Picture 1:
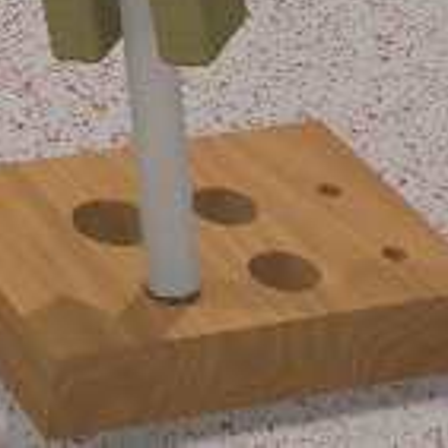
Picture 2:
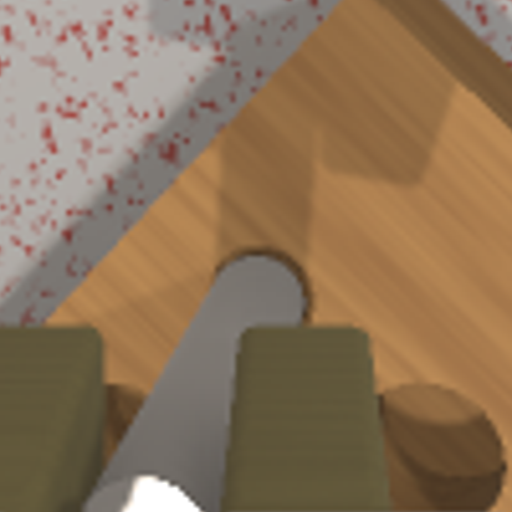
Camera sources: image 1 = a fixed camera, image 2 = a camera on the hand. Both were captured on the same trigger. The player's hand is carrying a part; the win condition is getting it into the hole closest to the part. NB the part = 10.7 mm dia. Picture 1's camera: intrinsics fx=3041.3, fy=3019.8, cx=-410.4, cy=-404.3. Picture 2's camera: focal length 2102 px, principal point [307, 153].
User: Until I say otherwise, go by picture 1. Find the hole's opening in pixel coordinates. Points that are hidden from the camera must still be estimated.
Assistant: [172, 289]

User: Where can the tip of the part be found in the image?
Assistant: [173, 283]

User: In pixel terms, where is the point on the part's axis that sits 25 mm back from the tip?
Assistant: [163, 177]

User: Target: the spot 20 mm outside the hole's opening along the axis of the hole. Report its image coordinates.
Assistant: [182, 206]

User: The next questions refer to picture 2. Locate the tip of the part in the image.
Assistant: [257, 301]

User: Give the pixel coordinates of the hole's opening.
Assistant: [261, 298]

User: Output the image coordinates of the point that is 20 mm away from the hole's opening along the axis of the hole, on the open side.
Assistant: [206, 351]

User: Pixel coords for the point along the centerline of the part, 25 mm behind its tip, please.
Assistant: [228, 361]

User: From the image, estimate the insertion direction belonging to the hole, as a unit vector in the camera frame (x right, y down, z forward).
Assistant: [0.27, -0.22, 0.94]

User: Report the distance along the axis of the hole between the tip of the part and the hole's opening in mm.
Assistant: 1.4 mm

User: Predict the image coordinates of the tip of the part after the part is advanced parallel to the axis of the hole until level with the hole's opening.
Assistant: [260, 298]

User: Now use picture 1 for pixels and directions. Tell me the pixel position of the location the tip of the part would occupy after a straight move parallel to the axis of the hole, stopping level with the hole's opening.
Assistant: [172, 289]

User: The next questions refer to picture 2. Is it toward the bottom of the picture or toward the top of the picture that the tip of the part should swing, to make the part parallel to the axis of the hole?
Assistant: up

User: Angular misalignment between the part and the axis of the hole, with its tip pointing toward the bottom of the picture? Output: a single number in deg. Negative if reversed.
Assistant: 3

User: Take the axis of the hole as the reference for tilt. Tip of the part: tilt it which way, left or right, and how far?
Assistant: 10° to the right

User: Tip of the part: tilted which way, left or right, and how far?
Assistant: 10° to the left
